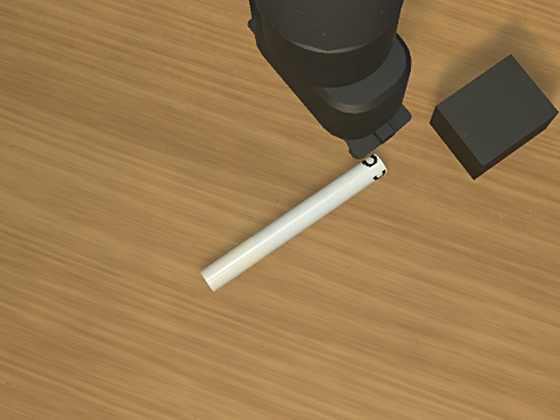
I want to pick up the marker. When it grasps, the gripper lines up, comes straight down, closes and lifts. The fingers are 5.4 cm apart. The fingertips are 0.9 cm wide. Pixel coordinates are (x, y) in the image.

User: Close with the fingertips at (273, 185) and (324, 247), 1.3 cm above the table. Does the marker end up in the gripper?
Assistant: No.
